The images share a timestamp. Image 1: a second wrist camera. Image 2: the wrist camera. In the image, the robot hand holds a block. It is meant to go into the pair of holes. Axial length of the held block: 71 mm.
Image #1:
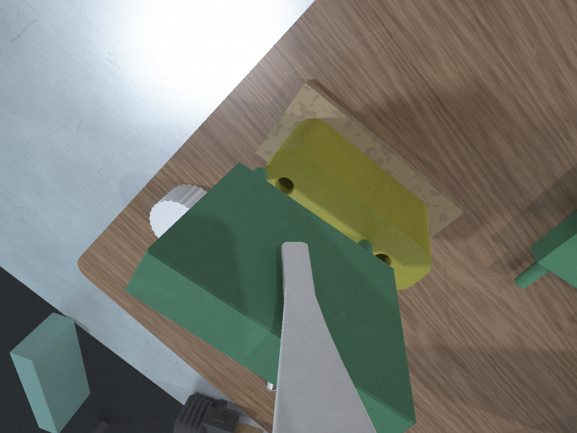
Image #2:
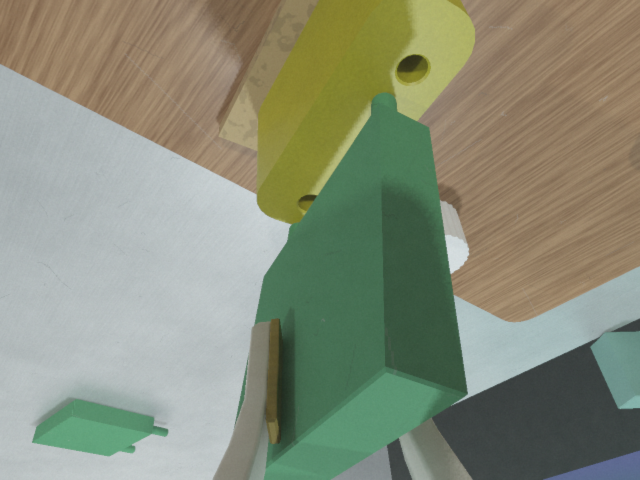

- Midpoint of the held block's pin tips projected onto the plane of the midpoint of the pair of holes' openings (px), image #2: (336, 171)
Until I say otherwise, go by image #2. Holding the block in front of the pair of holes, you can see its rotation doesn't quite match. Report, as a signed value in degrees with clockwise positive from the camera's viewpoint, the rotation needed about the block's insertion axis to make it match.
+3 degrees
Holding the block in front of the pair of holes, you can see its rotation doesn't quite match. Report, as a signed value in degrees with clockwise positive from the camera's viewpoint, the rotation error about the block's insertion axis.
-3 degrees
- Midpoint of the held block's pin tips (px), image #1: (313, 210)
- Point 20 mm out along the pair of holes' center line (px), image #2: (365, 206)
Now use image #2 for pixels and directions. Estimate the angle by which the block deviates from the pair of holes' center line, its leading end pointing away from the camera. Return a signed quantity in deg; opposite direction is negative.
6
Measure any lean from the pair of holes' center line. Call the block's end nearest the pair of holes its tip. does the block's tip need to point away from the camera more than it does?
no
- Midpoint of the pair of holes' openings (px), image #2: (355, 145)
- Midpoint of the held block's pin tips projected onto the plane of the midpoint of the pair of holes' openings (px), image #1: (313, 209)
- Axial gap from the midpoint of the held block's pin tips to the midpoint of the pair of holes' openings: 0.7 mm
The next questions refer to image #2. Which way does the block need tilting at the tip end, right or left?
Left
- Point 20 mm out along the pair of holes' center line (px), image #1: (323, 258)
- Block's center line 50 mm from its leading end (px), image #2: (323, 345)
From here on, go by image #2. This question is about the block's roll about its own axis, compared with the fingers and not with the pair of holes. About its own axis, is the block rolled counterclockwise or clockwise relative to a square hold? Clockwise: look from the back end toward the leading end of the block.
Clockwise
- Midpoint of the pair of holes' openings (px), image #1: (333, 225)
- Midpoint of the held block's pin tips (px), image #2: (336, 173)
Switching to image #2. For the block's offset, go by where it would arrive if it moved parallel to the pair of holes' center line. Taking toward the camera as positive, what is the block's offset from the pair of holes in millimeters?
-7.2 mm
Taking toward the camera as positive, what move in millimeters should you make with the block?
7.2 mm
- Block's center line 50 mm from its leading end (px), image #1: (289, 293)
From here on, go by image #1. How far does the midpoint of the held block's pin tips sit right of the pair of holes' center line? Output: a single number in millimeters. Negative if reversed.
-8.5
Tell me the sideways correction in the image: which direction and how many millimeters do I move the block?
Right, 8.5 mm
